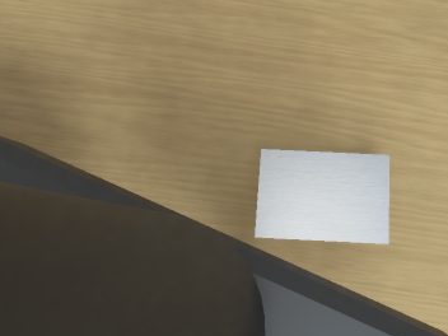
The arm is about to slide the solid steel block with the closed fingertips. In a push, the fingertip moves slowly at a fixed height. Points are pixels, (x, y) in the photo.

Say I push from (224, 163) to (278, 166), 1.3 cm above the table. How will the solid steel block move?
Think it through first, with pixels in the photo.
In the photo, it goes mostly right.
The center of mass is at (322, 197).
The push's line passes above the center of mass.
Pushing right, above the center of mass, turns it clockwise.
Answer: It slides, and turns clockwise by about 10° (seen from above).
